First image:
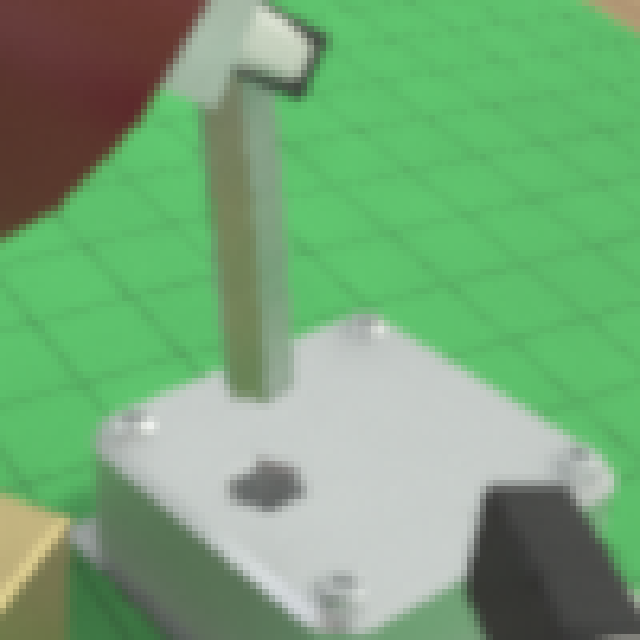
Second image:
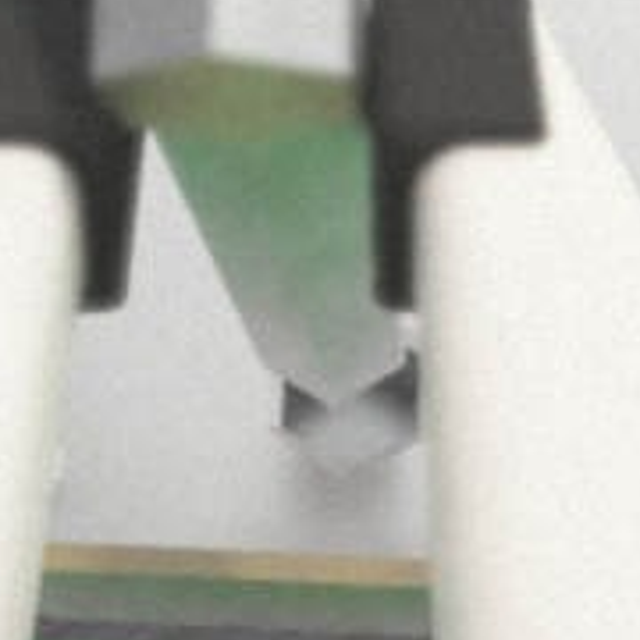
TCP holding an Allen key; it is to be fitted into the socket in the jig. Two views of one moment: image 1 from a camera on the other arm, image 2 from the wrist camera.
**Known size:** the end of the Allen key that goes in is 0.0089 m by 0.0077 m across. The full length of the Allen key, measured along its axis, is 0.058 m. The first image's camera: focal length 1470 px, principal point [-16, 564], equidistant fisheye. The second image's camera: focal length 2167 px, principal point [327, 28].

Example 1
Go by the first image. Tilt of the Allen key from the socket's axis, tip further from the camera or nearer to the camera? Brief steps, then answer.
If it were straight, the Allen key would be seen about 57° from end-on
It's seen about 55° from end-on
Its back end leans 57 - 55 = 2° nearer to the camera, so its tip points further from the camera
Answer: Further
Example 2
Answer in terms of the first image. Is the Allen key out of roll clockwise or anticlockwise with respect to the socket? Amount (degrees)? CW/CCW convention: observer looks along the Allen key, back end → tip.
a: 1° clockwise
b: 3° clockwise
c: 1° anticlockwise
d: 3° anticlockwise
d
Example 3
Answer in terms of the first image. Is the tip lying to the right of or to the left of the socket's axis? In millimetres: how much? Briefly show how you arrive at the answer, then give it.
Tip at [259, 386], socket at [263, 484]
Gap along the axis ≈ 14.5 mm
Pushed straight in, it lands at [255, 484]
Its miss has a component of 8.0 px to the left
Scale that way ≈ 8.04 px/mm
Offset = 8.0 / 8.04 = 1.0 mm
Answer: Left, 1.0 mm
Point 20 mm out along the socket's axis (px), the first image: [269, 346]
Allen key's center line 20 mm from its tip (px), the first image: [247, 237]
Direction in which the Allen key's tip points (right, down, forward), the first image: [0.17, 0.75, 0.64]
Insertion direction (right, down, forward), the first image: [0.08, 0.77, 0.64]
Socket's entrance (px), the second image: [350, 386]
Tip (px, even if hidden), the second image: [334, 327]
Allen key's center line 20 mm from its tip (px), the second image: [307, 234]
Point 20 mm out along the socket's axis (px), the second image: [343, 282]
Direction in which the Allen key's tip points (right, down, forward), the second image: [0.06, 0.34, 0.94]
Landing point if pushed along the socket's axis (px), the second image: [339, 398]
